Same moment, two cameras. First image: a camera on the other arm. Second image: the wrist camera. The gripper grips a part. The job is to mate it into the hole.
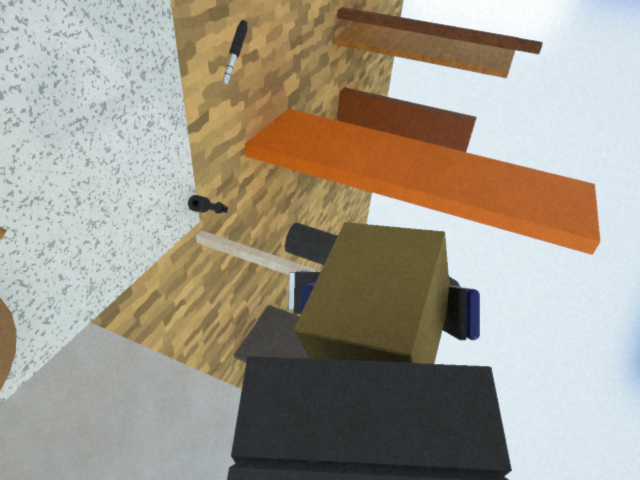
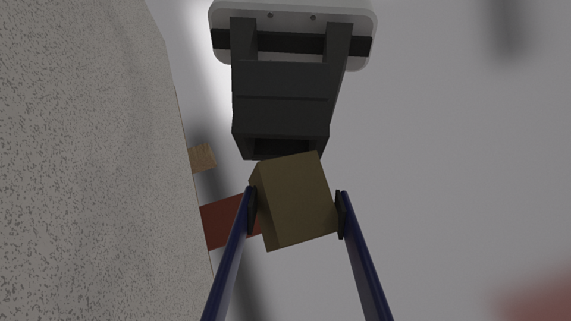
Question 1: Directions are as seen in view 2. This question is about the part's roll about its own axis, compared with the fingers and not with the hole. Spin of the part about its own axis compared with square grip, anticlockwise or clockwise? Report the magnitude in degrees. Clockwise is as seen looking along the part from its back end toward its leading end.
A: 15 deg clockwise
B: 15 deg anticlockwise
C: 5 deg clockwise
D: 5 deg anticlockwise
A
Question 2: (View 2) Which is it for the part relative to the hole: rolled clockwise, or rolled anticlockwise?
Clockwise
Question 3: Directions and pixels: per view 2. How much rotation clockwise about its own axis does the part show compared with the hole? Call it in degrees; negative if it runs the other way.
+15
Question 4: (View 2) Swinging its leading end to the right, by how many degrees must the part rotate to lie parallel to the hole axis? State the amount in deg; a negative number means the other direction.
+18
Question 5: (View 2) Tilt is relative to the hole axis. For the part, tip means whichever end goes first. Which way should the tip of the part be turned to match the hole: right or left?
Right
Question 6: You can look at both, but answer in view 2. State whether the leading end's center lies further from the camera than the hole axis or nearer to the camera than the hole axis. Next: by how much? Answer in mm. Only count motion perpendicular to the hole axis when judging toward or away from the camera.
8 mm nearer
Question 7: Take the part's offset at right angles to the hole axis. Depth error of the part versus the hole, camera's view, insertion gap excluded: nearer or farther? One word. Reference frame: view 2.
nearer
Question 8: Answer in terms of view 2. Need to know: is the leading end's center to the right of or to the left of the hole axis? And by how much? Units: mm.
0 mm
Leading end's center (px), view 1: (360, 372)
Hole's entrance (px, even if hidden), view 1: (361, 403)
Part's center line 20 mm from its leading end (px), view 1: (380, 315)
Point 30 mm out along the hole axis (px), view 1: (360, 302)
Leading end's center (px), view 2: (280, 165)
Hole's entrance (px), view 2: (280, 150)
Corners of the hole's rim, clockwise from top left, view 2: (247, 138), (313, 141), (308, 159), (253, 157)
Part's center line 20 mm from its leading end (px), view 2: (290, 199)
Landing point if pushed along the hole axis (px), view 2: (281, 145)
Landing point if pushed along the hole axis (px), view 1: (360, 414)
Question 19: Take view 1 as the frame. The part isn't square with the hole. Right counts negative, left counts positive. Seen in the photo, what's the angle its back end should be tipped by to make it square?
18°
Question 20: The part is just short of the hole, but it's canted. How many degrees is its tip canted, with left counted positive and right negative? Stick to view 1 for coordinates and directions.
+18°
